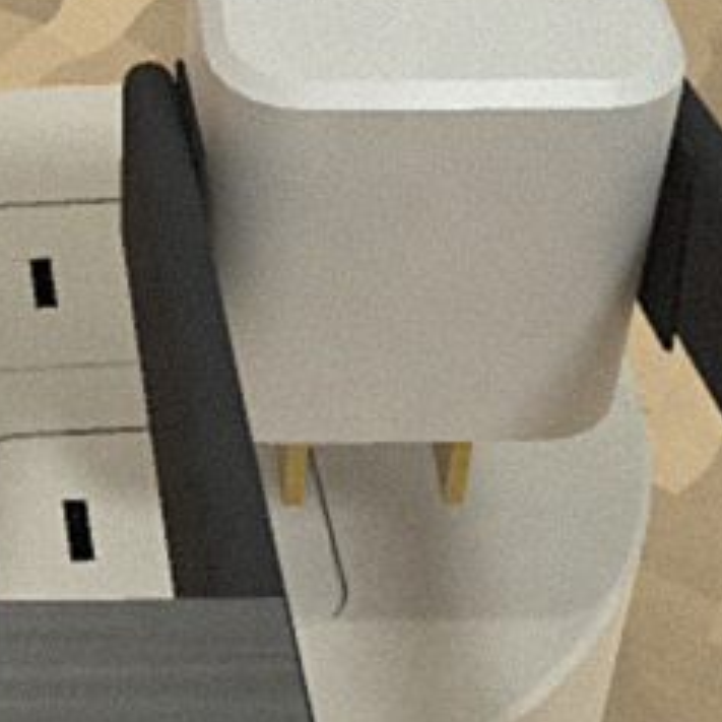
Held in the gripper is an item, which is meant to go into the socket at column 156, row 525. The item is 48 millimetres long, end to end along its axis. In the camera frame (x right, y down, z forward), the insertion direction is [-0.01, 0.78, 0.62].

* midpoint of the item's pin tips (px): [366, 478]
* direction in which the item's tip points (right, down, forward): [-0.01, 0.78, 0.62]
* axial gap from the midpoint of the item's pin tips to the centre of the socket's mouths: 7 mm
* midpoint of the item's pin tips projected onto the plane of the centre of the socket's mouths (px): [359, 535]
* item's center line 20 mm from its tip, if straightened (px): [392, 290]

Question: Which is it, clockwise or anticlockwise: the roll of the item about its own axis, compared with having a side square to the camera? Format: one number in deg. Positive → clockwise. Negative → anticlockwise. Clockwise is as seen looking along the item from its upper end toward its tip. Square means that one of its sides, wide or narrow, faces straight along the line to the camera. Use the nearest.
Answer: -13

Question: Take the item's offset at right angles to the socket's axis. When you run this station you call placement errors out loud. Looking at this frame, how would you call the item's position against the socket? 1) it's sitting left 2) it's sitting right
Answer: 2

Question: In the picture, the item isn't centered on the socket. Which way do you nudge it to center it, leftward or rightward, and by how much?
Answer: Leftward, 16 mm

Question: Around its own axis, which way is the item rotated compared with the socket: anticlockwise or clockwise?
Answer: clockwise

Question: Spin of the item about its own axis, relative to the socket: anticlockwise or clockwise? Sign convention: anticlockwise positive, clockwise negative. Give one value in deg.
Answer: -4
